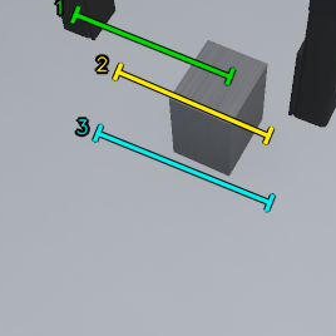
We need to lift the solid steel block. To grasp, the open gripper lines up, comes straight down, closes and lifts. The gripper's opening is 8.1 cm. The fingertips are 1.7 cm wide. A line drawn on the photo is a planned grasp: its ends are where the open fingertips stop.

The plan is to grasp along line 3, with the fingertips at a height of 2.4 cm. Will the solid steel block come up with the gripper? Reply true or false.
false
